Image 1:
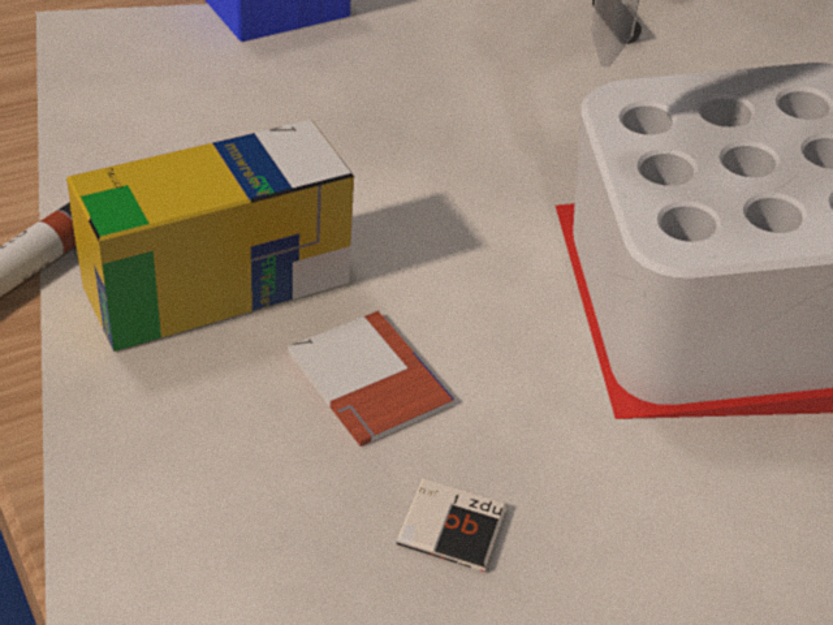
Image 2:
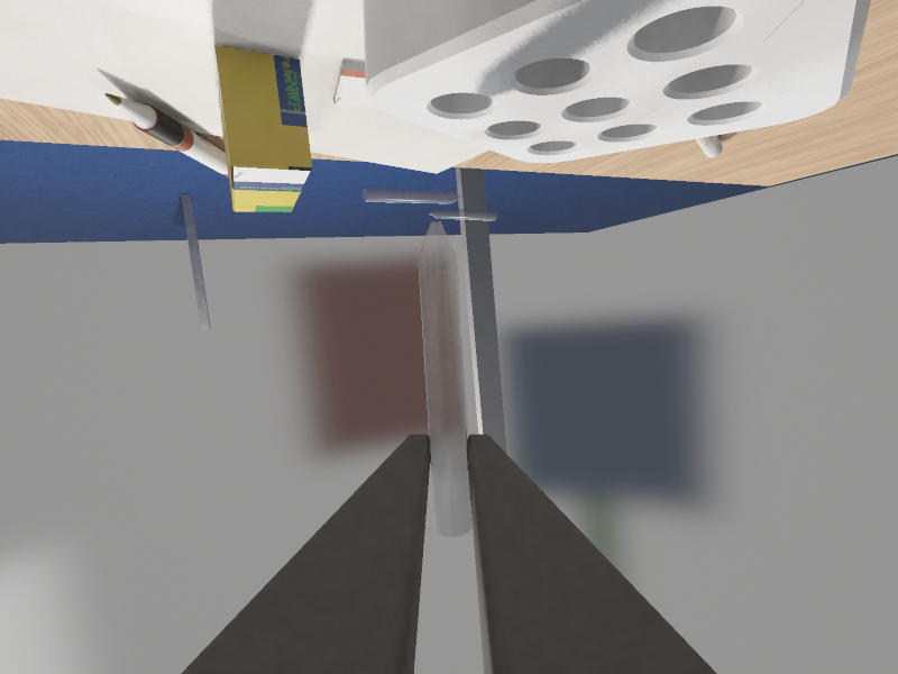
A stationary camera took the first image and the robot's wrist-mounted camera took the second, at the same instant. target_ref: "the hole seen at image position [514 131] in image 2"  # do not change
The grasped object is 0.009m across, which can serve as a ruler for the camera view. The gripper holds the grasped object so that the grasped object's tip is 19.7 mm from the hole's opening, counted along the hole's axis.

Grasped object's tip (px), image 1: (605, 64)
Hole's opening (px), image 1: (667, 166)
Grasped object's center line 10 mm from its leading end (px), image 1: (613, 22)
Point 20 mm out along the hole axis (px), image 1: (676, 90)
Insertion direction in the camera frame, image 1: [0.04, 0.71, 0.71]
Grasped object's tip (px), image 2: (435, 222)
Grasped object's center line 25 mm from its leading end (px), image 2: (441, 332)
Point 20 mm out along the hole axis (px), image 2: (511, 224)
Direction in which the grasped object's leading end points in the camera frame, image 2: [-0.06, -0.99, -0.08]
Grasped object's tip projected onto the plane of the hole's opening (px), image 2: (434, 129)
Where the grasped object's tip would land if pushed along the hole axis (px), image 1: (600, 138)
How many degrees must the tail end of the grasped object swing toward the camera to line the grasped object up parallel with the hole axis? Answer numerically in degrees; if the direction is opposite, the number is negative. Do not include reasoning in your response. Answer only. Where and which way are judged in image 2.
-5
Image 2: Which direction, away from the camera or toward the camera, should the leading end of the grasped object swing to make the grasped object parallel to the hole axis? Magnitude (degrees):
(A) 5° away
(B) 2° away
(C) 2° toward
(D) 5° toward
D
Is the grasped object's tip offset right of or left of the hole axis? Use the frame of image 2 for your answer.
Left
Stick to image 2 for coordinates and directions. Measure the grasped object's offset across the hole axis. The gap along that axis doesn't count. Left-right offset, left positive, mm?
17.4 mm
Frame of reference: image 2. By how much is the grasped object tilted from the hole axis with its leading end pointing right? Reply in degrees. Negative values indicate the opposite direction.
-4
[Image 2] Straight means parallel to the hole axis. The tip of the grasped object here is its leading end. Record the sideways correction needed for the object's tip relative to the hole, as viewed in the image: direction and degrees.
Right, 4°
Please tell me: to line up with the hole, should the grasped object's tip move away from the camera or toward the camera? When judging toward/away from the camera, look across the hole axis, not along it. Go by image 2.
Away
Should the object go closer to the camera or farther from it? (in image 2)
Farther
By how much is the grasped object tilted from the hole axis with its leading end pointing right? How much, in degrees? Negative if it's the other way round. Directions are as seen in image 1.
-5
